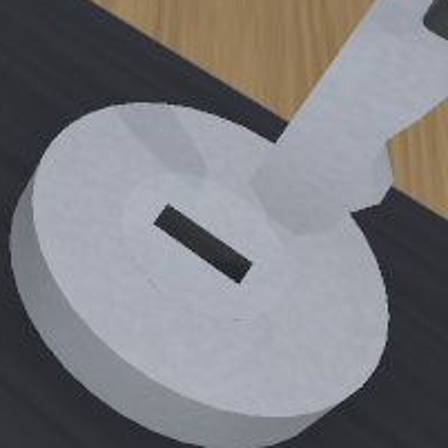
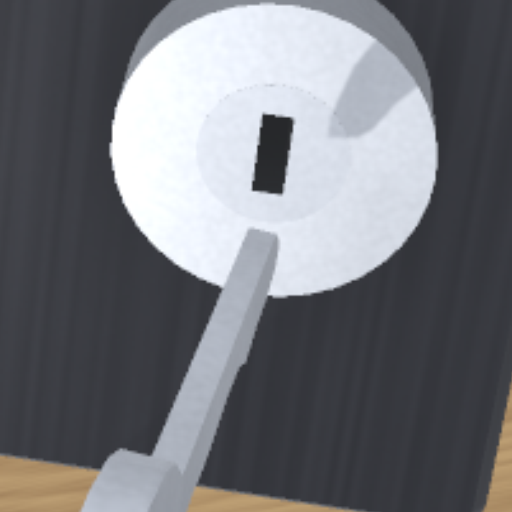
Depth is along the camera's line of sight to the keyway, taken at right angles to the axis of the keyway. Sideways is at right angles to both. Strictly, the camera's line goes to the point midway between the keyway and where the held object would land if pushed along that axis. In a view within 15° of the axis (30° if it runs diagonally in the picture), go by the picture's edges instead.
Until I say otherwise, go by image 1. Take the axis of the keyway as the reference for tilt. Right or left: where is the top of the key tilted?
left

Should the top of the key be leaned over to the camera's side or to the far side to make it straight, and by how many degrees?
To the far side, 9 degrees.

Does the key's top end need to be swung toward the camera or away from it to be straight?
The top end needs to be swung away from the camera.

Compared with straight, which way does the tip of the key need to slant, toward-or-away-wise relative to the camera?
Toward the camera

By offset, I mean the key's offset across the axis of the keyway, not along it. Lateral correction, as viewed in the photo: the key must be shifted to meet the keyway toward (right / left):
Left

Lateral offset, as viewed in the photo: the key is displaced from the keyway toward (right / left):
Right

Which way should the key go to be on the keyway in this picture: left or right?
left
